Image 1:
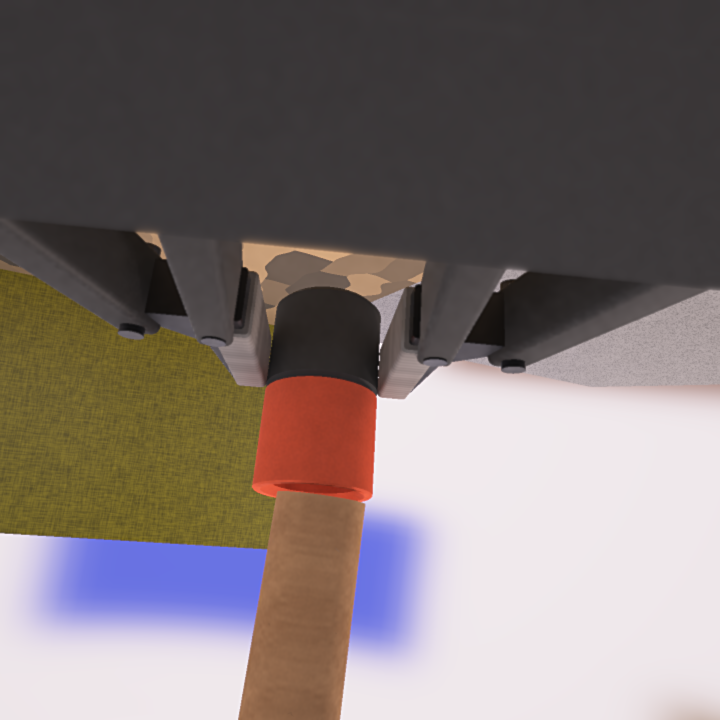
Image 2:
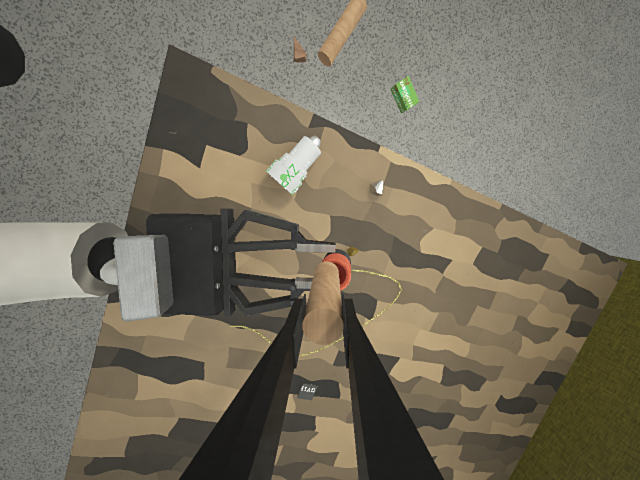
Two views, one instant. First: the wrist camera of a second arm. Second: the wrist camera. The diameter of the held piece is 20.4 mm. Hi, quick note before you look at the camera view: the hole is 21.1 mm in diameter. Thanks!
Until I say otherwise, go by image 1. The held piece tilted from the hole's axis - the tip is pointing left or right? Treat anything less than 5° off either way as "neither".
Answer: neither

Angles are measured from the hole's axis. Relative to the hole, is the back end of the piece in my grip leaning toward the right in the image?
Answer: No

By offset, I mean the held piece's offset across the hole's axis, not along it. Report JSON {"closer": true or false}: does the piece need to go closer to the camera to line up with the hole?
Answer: {"closer": false}

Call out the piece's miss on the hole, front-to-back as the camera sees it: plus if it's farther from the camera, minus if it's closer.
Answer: -6 mm

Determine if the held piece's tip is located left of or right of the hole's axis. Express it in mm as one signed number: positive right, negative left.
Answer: 2

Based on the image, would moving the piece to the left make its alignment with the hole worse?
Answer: No

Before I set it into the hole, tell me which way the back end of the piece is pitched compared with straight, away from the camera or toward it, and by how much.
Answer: Away from the camera by 4.9°
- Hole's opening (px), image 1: (312, 493)
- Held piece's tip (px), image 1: (321, 498)
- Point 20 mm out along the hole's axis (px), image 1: (304, 584)
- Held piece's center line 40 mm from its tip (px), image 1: (292, 699)
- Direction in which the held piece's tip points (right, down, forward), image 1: [0.13, -0.94, 0.33]
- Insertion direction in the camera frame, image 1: [0.06, -0.91, 0.40]
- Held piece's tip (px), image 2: (326, 273)
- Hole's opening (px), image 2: (333, 275)
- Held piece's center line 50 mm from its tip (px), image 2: (324, 300)
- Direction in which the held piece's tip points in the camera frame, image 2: [0.00, -0.20, 0.98]
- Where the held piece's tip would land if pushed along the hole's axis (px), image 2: (326, 272)
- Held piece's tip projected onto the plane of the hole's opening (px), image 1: (322, 490)
